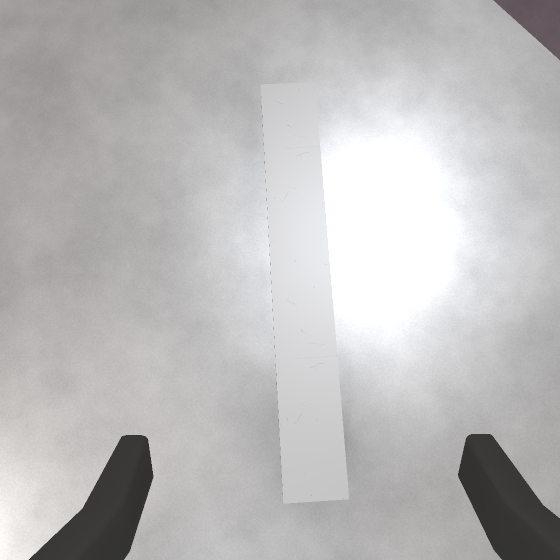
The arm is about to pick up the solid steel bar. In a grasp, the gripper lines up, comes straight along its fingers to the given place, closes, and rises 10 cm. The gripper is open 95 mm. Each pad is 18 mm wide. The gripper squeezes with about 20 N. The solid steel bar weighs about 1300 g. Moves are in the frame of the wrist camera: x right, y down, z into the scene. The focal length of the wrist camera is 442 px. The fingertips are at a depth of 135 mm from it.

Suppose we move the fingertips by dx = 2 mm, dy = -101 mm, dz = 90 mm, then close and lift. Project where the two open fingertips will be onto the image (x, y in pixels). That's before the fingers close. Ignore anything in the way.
[206, 187] and [393, 188]

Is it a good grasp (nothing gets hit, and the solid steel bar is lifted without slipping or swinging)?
No.

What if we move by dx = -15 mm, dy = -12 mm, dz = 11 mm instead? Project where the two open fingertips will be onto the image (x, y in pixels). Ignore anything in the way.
[114, 407] and [402, 406]

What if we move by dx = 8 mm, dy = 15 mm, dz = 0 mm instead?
[177, 506] and [488, 505]

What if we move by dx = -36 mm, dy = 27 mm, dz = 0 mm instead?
[32, 548] and [344, 545]

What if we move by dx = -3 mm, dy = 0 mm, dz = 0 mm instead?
[140, 457] and [451, 456]
